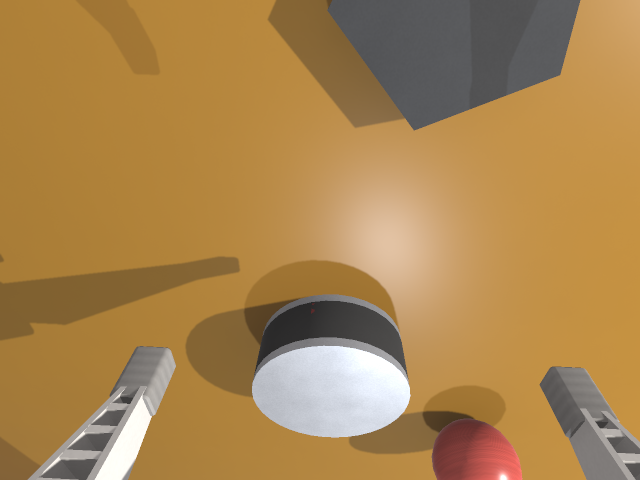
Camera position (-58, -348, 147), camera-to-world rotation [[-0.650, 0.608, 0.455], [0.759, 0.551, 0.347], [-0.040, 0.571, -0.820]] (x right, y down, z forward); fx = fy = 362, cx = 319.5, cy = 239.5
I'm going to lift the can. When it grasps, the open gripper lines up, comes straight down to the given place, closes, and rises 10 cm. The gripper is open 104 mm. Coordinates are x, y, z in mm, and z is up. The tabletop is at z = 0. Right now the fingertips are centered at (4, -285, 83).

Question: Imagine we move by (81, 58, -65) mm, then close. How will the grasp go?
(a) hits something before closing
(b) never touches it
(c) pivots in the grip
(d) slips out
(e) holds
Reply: e
